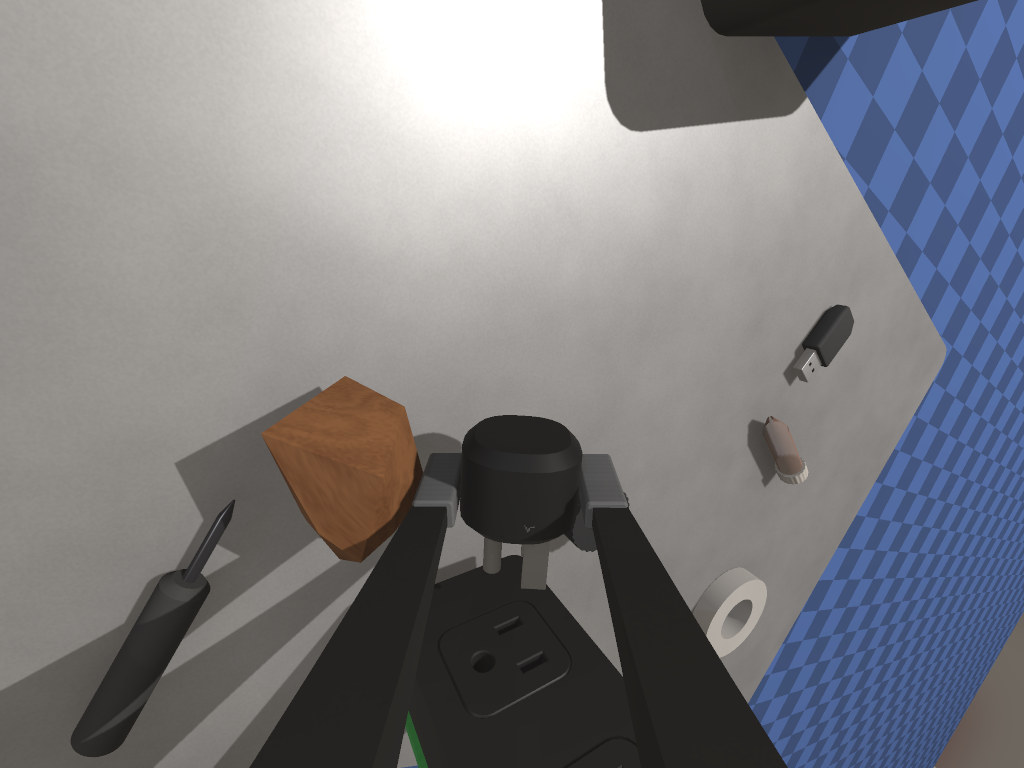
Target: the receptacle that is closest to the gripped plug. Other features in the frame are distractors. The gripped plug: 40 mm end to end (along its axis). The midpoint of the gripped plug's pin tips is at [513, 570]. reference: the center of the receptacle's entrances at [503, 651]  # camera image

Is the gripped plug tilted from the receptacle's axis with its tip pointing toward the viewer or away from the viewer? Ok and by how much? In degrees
4.6 degrees toward
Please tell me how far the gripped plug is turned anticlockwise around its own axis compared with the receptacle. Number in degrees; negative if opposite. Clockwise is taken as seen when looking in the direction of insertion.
-29.8
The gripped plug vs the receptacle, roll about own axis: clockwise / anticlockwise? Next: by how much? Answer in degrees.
29.8 degrees clockwise
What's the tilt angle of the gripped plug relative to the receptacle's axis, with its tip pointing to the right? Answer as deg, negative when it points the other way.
-3.6
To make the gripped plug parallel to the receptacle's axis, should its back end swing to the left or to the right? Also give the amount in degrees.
3.6 degrees left
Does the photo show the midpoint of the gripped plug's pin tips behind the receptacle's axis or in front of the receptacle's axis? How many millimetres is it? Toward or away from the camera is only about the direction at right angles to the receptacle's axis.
10.6 mm behind
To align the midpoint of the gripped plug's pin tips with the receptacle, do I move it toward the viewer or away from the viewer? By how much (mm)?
10.6 mm toward
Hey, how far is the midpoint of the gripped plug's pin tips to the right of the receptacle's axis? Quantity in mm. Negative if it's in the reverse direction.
2.8
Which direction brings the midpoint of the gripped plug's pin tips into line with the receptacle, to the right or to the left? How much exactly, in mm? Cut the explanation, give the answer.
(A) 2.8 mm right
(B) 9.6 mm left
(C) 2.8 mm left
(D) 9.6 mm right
C
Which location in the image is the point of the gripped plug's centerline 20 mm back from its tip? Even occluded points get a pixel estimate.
[518, 504]
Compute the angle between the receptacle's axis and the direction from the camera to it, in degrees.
39.7
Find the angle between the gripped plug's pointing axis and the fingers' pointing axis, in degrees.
94.7
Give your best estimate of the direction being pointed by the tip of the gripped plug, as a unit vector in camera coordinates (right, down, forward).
[-0.06, 0.96, 0.27]
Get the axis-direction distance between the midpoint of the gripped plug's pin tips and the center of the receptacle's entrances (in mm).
16.7
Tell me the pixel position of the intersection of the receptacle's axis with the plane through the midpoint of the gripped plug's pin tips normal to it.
[502, 601]
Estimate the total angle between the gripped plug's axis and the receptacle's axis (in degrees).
5.8
